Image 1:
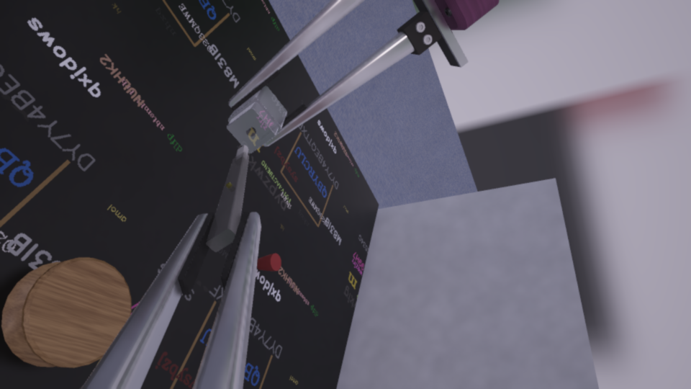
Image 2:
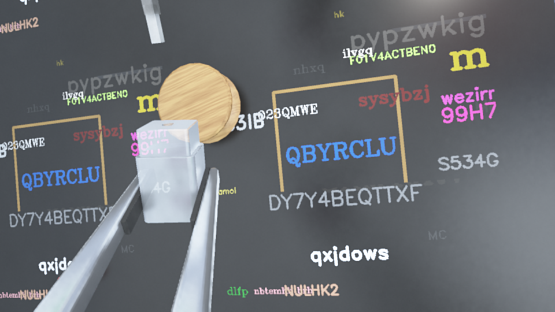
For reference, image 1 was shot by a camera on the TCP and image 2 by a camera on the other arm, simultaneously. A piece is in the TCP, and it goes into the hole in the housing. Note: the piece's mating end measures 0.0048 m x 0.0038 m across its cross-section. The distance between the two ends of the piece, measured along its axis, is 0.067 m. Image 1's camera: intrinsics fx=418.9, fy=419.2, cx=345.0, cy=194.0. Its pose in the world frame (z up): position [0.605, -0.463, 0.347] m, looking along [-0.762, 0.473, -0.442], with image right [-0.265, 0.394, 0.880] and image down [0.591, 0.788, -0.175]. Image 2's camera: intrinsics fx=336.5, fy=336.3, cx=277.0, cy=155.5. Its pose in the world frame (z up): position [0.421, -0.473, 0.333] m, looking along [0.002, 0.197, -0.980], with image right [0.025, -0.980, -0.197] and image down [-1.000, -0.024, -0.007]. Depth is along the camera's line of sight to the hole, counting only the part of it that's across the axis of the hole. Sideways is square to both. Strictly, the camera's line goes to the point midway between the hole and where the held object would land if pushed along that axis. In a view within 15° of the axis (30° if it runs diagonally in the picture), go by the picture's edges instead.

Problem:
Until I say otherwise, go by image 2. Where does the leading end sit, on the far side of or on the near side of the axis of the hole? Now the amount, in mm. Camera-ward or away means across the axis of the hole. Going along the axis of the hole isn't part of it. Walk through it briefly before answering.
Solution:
Image 2: leading end at (159, 42), hole at (168, 124)
Image 1: leading end at (243, 149), hole at (251, 131)
Let g be the gap along the axis, d the offset away from image 2's camera, and s the offset to the right in image 2
s ≈ -0.3 mm
In image 2 it looks 28.6 mm out along the axis: 0.98 g + 0.19 d = 28.6
In image 1 it looks 8.7 mm out along the axis: 0.42 g + 0.9 d - 0.08 s = 8.7
Solving: g = 30.0 mm, d = -4.4 mm
=> 4.4 mm to the near side

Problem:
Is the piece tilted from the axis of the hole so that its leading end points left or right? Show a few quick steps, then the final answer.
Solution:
Leading end at (159, 42)
10 mm back along its center line: (152, 11)
If it were straight, that would be at (155, 11)
The difference has a component of 3.3 px left
At about 3.12 px/mm, that's 3.3 / 3.12 = 1.1 mm
Its tail end leans asin(1.1 / 10) = 6° that way, so its leading end points right
=> right
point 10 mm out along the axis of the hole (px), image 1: (247, 138)
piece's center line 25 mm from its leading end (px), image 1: (236, 176)
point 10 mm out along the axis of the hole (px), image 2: (165, 98)
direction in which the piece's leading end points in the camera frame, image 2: [0.10, 0.93, 0.36]
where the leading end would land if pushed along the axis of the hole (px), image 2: (168, 126)
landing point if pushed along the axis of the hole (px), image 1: (255, 125)
